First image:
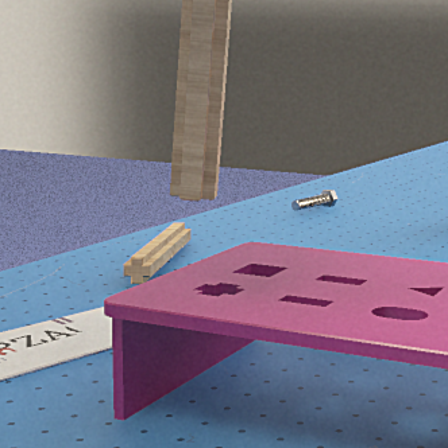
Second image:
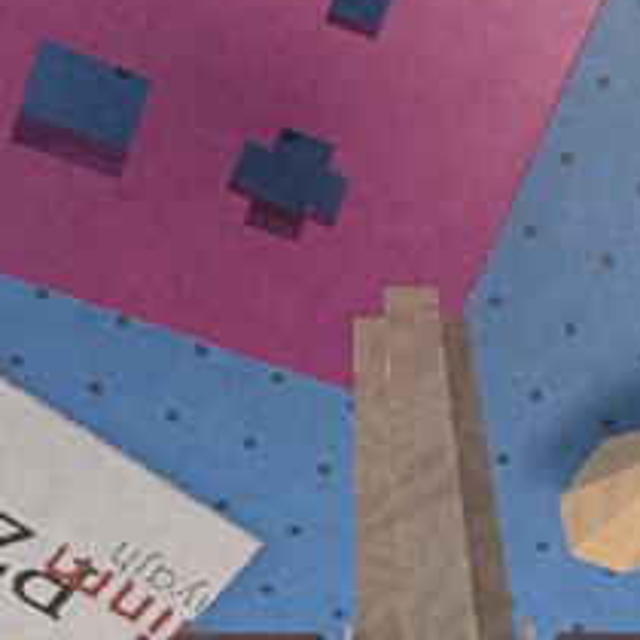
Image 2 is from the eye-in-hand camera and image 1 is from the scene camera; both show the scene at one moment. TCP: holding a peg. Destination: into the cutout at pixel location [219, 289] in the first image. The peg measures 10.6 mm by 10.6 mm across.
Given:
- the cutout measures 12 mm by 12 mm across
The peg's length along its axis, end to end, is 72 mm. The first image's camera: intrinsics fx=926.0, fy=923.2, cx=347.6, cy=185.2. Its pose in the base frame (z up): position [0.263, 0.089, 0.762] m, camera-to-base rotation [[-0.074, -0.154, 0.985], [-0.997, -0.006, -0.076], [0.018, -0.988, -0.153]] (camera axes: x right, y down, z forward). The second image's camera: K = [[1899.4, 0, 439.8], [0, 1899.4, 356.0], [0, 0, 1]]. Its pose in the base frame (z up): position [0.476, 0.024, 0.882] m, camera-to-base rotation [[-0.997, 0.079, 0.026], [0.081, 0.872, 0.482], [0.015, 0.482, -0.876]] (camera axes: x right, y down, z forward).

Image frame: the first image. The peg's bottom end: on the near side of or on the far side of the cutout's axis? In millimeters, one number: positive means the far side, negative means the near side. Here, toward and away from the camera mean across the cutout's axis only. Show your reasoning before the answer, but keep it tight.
The first image: tip at [193, 196], cutout at [219, 289]
The second image: tip at [410, 338], cutout at [289, 185]
Let g be the gap along the axis, d the offset away from the first image's camera, and s the offset to the right in the first image
s ≈ -6.2 mm
In the first image it looks 22.2 mm out along the axis: 0.96 g + 0.26 d = 22.2
In the second image it looks 13.1 mm across the axis (right is positive): -0.95 d - 0.31 s = 13.1
Solving: g = 26.3 mm, d = -11.8 mm
Final answer: -11.8
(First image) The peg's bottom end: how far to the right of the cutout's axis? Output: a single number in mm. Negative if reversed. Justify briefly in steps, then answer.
Tip at [193, 196], cutout at [219, 289]
Gap along the axis ≈ 26.2 mm
Pushed straight in, it lands at [194, 302]
Its miss has a component of 25.0 px left
Scale that way ≈ 4.04 px/mm
Offset = 25.0 / 4.04 = 6.2 mm
Final answer: -6.2
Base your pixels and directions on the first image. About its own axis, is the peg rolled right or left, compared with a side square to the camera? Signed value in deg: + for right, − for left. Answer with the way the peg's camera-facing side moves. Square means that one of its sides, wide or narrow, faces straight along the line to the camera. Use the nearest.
-9
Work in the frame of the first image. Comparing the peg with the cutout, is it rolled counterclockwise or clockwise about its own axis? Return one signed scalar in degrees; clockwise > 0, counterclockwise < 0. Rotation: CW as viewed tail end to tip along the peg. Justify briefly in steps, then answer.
Across its tip, its midline runs from [173, 194] to [213, 198]
Matched to the cutout, that would run from [176, 193] to [210, 200]
So it's rolled about 22° counterclockwise
Final answer: -22
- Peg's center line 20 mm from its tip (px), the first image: [199, 114]
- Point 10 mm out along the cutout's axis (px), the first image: [219, 251]
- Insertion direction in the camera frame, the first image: [-0.02, 0.99, 0.15]
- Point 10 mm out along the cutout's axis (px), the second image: [284, 225]
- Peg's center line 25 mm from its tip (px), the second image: [420, 460]
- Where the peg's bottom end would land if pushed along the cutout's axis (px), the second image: [410, 221]
